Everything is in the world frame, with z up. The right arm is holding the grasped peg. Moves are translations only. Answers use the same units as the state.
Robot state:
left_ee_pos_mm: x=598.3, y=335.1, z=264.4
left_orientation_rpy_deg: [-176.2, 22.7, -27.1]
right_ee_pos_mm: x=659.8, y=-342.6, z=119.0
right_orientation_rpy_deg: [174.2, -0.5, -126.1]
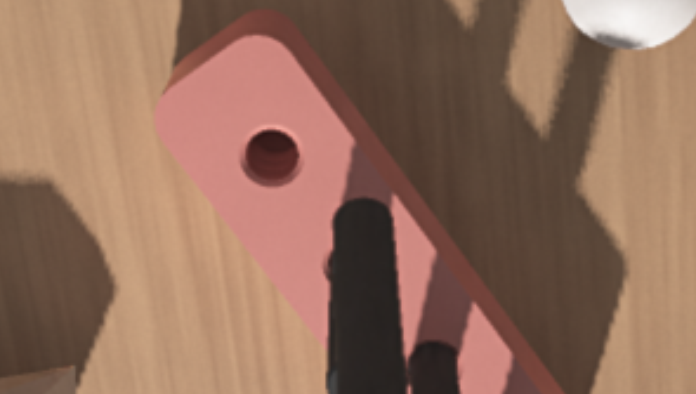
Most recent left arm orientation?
[-176.2, 22.7, -27.1]
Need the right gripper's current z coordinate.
119.0
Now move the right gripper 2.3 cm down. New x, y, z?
x=659.8, y=-342.6, z=96.0
